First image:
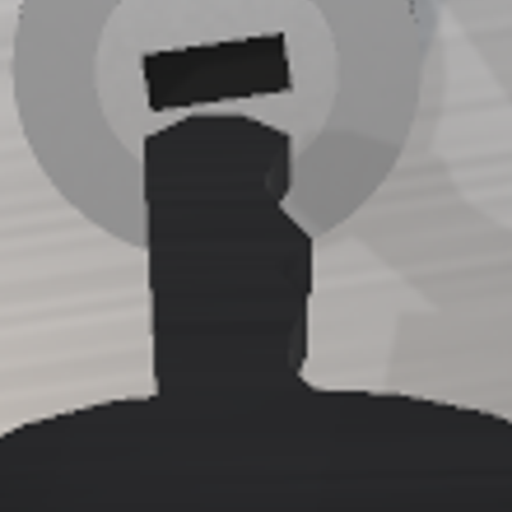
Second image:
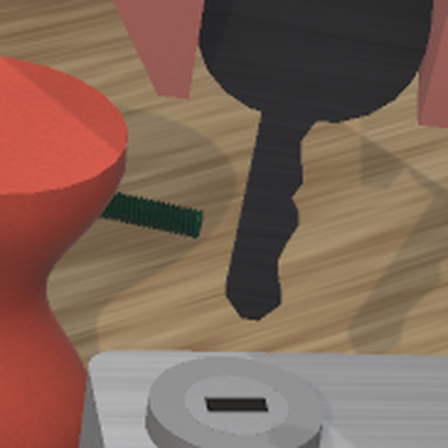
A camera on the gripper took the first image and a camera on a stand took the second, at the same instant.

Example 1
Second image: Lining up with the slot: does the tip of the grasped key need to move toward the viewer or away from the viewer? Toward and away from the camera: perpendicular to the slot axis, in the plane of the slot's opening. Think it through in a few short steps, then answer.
The second image: tip at (250, 313), slot at (236, 405)
The first image: tip at (216, 139), slot at (216, 72)
Let g be the gap along the axis, d the offset away from the second image's camera, and s the offset to the right in the second image
s ≈ 0.0 mm
In the second image it looks 11.5 mm out along the axis: 0.84 g + 0.55 d = 11.5
In the first image it looks 3.3 mm out along the axis: 0.3 g - 0.95 d + 0.05 s = 3.3
Solving: g = 13.2 mm, d = 0.7 mm
So: toward
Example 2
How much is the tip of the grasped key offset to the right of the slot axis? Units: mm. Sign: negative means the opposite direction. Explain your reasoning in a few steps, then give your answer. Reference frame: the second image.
Tip at (250, 313), slot at (236, 405)
Gap along the axis ≈ 13.2 mm
Pushed straight in, it lands at (237, 401)
Its miss has a component of 0.2 px to the right
Scale that way ≈ 7.91 px/mm
Offset = 0.2 / 7.91 = 0.0 mm
So: 0.0
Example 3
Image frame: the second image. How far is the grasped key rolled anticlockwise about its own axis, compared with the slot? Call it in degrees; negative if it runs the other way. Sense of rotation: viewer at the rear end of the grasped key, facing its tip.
-9
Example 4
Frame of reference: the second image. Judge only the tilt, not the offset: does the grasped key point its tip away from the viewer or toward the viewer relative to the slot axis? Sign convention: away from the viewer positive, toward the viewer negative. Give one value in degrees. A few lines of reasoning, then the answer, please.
Tip at (250, 313)
30 mm back along its center line: (294, 110)
If it were straight, that would be at (280, 102)
The difference has a component of 5.7 px toward the viewer
At about 3.88 px/mm, that's 5.7 / 3.88 = 1.5 mm
Its rear end leans asin(1.5 / 30) = 3° that way, so its tip points away from the viewer
So: +3
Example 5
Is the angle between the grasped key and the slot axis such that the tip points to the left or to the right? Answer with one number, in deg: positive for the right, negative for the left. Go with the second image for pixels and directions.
-3
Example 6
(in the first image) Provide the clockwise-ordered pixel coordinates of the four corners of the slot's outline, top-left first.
(140, 54), (283, 32), (292, 90), (151, 111)
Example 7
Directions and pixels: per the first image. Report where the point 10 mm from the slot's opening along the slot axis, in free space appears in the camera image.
(215, 132)
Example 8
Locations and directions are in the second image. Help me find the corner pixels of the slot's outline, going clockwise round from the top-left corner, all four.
(204, 397), (264, 398), (269, 412), (207, 412)
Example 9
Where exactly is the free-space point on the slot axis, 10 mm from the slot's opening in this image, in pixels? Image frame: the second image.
(246, 338)
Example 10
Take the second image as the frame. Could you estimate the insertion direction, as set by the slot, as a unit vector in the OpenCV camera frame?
[-0.15, 0.86, 0.49]
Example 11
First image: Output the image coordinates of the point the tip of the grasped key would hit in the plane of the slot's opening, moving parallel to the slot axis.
(218, 59)
